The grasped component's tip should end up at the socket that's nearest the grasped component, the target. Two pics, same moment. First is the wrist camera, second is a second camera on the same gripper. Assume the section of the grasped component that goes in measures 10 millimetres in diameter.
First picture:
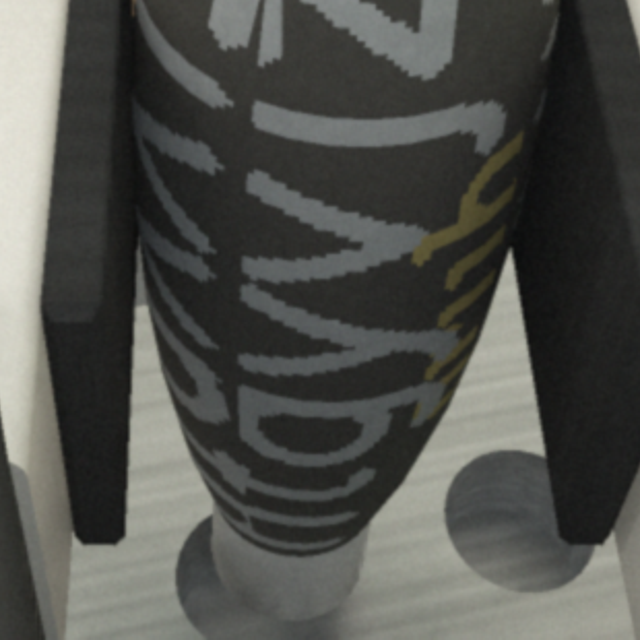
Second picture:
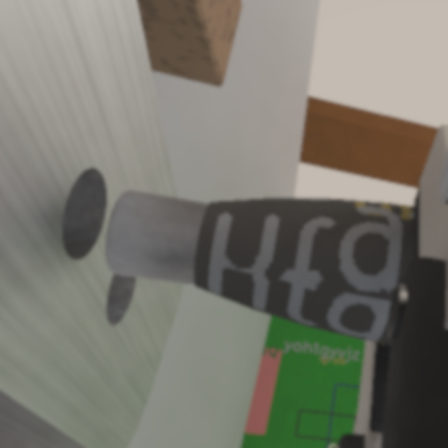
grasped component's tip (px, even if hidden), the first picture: (287, 550)
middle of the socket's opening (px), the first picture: (253, 576)
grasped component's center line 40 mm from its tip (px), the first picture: (330, 134)
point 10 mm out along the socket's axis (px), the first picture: (256, 506)
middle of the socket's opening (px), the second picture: (86, 214)
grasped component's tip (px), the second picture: (121, 231)
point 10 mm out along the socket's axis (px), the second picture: (181, 231)
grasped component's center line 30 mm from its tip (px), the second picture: (373, 270)
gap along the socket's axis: 3.2 mm
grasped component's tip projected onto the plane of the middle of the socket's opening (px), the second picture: (91, 226)
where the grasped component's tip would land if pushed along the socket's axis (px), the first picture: (285, 571)
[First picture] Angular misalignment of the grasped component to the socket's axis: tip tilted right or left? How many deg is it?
left, 0.5°
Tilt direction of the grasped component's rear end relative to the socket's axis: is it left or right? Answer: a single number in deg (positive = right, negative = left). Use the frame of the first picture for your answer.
0.5
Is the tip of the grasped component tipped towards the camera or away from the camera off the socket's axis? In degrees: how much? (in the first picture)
towards, 2.9°
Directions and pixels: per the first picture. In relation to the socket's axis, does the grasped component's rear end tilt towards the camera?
no
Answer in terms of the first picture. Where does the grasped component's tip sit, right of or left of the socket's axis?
right
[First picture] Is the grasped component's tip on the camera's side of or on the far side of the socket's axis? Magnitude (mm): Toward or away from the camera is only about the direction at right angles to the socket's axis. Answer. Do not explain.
far side, 0.5 mm
